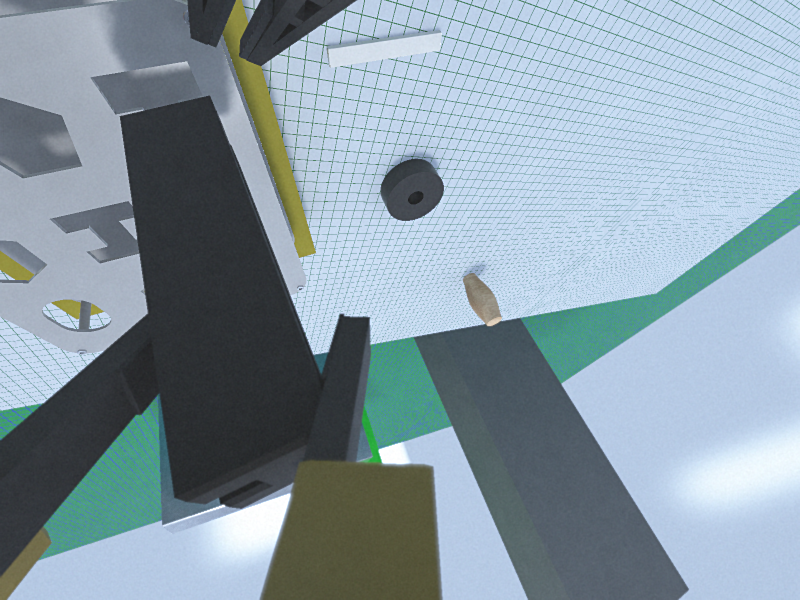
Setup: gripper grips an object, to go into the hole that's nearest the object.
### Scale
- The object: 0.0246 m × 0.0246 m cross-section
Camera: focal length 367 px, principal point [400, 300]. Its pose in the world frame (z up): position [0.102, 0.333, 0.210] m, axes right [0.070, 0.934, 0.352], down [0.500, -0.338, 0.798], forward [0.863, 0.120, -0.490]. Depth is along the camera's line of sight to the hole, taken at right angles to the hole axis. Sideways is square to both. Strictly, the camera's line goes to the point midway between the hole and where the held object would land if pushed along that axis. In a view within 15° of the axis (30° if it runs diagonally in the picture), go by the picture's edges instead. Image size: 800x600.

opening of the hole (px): [164, 112]
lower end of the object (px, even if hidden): [186, 141]
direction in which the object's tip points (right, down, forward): [-0.44, -0.77, 0.47]
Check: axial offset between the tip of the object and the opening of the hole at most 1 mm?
no
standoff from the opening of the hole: 20 mm
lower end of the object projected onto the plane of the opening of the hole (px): [182, 106]
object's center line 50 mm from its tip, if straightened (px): [199, 259]
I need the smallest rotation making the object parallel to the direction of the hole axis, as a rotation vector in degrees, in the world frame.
[5, 0, 0]
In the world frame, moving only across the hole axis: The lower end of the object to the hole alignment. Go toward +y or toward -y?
-y
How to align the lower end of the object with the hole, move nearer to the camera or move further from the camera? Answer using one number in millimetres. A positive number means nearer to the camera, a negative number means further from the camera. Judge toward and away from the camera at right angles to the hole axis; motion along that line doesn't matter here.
-3
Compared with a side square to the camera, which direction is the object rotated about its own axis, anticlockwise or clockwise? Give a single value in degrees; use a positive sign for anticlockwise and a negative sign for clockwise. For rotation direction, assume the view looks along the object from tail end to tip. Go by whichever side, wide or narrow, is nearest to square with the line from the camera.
11.7
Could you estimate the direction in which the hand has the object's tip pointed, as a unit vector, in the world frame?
[-0.01, -0.09, -1.00]
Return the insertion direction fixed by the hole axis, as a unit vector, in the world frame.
[0.00, 0.00, -1.00]
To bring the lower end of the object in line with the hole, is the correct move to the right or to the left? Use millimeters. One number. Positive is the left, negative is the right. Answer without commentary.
6
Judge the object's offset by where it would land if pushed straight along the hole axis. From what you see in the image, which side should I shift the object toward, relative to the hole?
The left
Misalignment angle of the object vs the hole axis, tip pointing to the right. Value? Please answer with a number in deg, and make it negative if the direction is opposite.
-4.8
